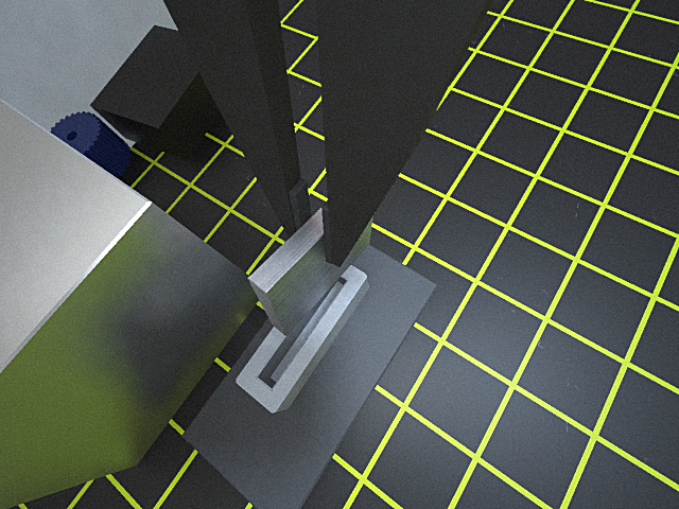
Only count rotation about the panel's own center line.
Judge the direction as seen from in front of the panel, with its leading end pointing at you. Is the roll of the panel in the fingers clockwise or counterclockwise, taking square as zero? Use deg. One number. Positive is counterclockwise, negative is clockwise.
8
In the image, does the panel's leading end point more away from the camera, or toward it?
away
